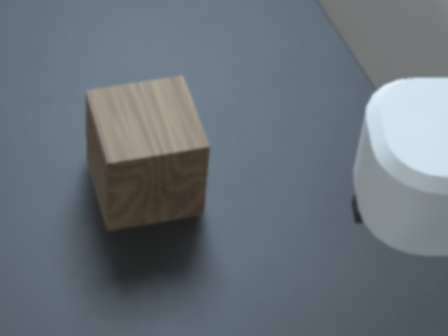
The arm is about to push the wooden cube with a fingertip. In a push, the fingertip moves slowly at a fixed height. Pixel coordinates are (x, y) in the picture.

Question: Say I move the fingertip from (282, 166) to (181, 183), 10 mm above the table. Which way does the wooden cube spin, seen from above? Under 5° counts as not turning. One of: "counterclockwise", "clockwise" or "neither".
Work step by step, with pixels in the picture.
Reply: In the picture, it goes mostly left.
The center of mass is at (145, 152). Projected to the push's height, it's at (144, 173).
The push's line passes below the center of mass.
Pushing left, below the center of mass, turns it clockwise.
Answer: clockwise
